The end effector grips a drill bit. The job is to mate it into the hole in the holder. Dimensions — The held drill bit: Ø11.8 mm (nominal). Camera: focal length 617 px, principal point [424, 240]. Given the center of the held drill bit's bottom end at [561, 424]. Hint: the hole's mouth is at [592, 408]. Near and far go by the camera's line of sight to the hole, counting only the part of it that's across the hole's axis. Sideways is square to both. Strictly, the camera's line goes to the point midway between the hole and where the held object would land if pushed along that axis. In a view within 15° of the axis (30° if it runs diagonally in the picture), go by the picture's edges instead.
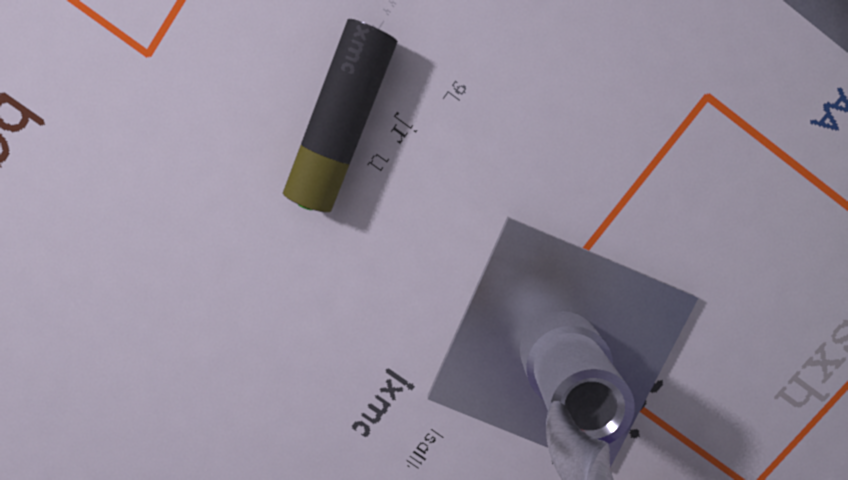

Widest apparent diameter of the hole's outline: 54 px
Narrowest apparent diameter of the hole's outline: 49 px
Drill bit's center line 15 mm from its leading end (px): [580, 454]
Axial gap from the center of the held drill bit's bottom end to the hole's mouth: 0.24 cm
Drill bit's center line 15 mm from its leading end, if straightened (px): [576, 458]
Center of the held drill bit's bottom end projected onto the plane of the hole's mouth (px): [559, 419]
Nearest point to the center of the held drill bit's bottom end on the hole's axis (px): [594, 413]
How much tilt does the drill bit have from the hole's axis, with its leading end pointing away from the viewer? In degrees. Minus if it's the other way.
1
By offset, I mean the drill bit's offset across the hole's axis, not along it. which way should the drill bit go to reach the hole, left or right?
right
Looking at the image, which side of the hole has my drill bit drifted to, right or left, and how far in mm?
Left, 7.8 mm
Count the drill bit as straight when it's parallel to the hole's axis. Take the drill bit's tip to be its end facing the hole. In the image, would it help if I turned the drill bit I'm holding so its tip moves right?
Yes
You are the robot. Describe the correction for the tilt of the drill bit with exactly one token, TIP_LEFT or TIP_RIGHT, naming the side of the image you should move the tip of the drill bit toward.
TIP_RIGHT
